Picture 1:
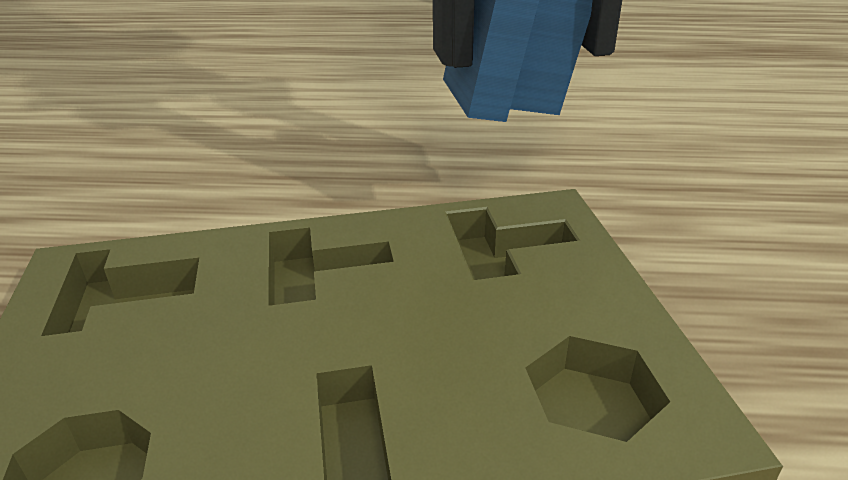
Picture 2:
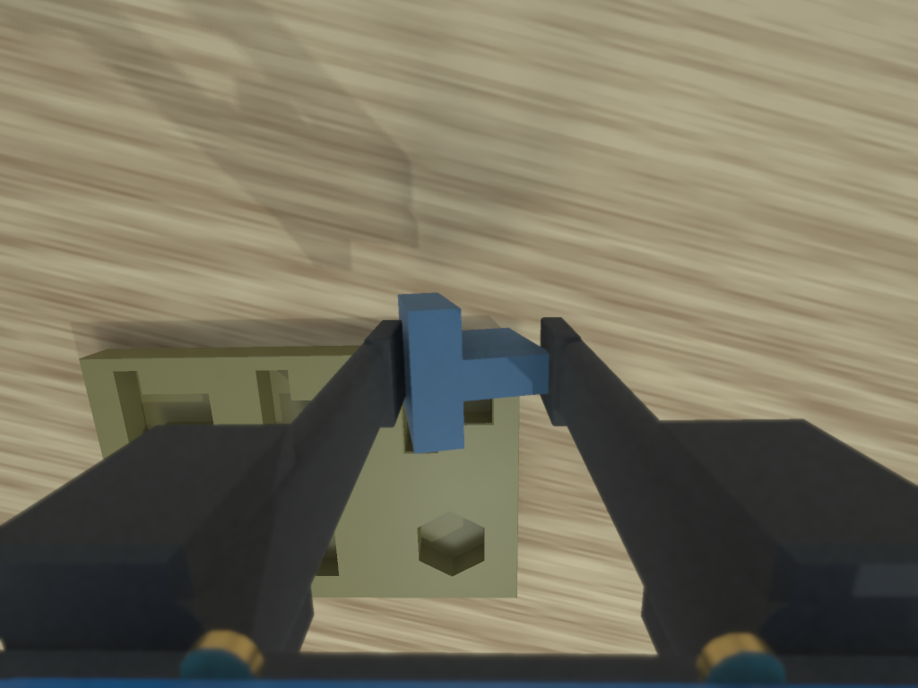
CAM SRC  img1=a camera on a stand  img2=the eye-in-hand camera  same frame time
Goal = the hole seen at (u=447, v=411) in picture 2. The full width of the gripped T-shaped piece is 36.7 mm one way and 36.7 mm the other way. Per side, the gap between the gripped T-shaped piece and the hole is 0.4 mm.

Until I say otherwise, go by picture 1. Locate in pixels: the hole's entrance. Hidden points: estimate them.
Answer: (515, 236)
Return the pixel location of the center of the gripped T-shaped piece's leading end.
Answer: (505, 103)
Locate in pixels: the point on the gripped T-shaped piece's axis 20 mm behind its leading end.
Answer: (520, 45)
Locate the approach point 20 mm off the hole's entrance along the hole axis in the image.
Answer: (520, 182)
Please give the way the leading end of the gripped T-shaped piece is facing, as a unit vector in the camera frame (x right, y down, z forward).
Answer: [-0.19, 0.85, 0.50]
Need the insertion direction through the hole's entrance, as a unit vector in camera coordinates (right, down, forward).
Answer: [0.01, 0.82, 0.57]
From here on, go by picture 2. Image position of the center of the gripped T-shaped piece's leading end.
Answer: (455, 346)
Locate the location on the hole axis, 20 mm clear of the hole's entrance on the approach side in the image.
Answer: (444, 432)
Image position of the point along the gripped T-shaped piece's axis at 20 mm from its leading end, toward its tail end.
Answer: (468, 361)
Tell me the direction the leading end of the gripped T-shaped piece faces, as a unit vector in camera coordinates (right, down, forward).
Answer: [-0.19, -0.21, 0.96]
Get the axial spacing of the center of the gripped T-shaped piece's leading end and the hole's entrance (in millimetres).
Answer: 30
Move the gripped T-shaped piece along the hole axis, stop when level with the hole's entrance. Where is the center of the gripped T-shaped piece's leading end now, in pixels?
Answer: (458, 326)
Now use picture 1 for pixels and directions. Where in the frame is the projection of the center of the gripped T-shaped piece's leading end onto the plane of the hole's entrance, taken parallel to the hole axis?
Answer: (500, 180)
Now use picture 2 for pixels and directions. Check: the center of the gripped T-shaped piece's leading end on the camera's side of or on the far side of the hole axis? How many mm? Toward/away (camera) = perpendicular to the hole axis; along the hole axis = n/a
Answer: 36 mm to the camera's side
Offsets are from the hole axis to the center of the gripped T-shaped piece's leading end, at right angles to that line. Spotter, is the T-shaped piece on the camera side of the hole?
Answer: Yes
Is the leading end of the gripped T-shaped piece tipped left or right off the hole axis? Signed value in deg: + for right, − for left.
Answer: -12
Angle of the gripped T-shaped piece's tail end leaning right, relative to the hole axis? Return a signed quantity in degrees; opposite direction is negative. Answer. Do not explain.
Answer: +12
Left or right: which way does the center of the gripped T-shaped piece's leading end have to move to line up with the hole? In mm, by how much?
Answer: 0 mm
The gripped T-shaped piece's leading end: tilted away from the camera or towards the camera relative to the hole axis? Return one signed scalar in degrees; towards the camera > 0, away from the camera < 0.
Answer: -4
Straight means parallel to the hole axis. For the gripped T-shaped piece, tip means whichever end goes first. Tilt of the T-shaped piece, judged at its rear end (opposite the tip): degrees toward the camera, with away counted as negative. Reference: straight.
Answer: 4°
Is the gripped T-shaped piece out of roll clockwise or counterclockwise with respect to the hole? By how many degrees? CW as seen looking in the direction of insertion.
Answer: 0 deg
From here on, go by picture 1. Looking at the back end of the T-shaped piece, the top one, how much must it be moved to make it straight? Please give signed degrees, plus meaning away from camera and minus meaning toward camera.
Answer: -6°
